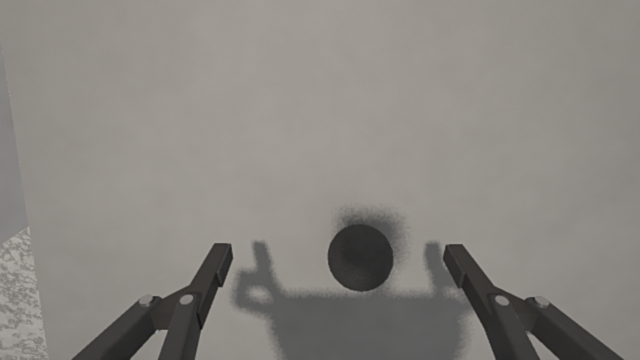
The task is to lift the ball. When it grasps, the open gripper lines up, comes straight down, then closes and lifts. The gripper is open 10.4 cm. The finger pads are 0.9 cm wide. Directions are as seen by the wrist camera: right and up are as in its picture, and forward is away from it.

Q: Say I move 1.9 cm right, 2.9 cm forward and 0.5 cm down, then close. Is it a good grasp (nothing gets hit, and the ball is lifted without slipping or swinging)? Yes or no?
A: Yes

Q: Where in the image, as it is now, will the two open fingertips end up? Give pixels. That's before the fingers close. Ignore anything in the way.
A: (278, 248) and (455, 248)

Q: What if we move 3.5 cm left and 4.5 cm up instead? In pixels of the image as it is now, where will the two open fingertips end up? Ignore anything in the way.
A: (160, 159) and (372, 160)

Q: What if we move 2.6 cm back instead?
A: (214, 264) and (468, 265)
